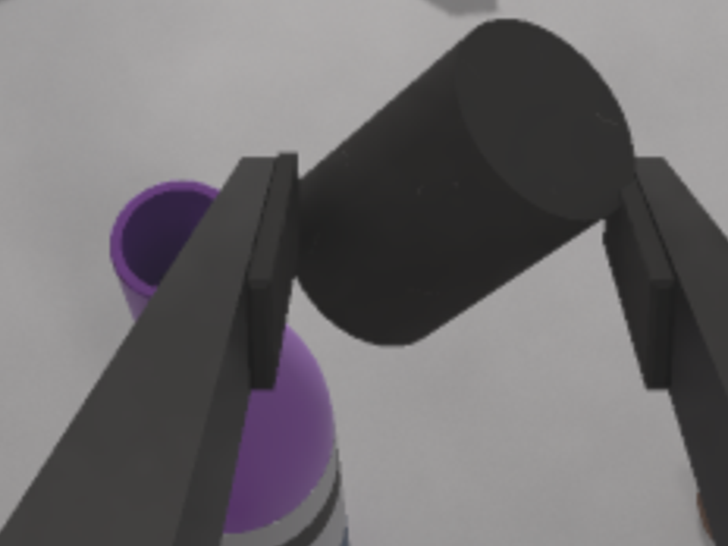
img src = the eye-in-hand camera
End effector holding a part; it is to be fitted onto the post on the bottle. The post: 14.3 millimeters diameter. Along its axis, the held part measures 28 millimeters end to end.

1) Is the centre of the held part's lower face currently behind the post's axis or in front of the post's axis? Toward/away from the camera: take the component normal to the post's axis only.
in front
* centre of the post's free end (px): x=176, y=238
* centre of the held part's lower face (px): x=368, y=253
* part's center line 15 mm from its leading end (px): x=457, y=185
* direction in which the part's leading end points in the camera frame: [-0.57, 0.50, 0.65]
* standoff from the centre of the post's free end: 8 mm
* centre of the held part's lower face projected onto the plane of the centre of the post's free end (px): x=369, y=288
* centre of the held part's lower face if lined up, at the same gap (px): x=166, y=202
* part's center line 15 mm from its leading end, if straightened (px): x=364, y=181
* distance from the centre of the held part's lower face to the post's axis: 21 mm
